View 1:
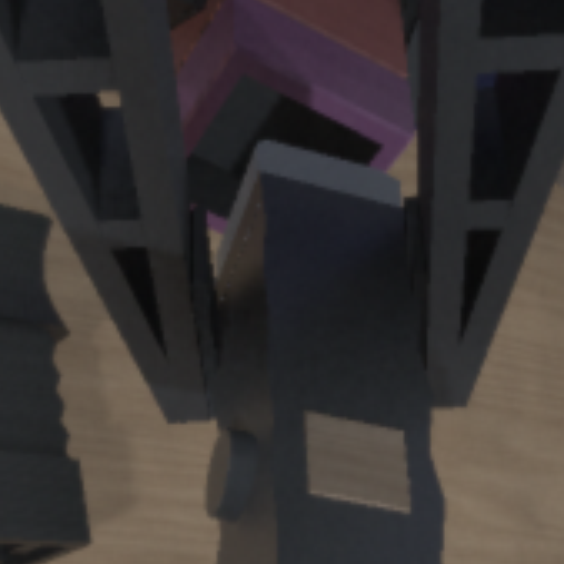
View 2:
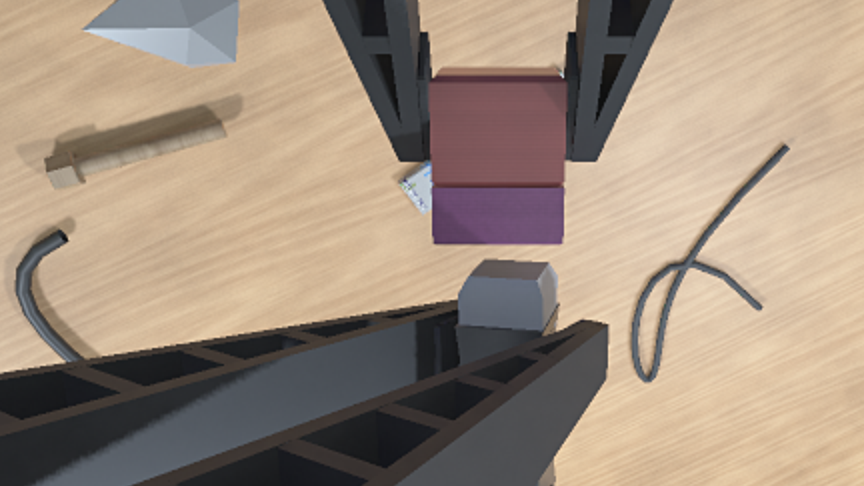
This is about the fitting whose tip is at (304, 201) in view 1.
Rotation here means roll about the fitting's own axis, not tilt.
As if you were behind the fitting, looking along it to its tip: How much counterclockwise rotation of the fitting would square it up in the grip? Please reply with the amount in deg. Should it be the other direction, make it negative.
+21
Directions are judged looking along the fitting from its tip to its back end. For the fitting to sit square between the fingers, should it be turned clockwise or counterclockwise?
Clockwise
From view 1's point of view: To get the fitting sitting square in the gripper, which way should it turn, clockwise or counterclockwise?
Counterclockwise
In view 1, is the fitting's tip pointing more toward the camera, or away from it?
Away
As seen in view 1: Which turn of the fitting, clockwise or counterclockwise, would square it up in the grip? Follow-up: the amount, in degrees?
Counterclockwise, 21°
